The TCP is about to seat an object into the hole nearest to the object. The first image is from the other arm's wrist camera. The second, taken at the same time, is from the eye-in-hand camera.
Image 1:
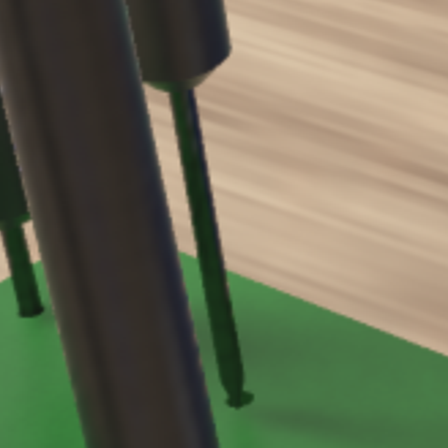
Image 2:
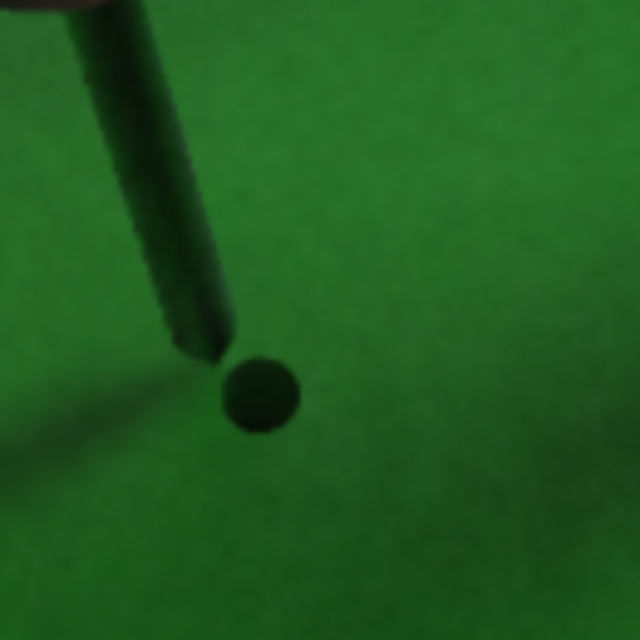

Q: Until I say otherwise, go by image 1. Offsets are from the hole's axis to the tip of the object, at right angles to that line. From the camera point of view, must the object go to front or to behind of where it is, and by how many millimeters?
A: To behind, 1.6 mm
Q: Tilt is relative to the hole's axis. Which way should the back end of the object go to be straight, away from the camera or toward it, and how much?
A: Away from the camera, 3 degrees.
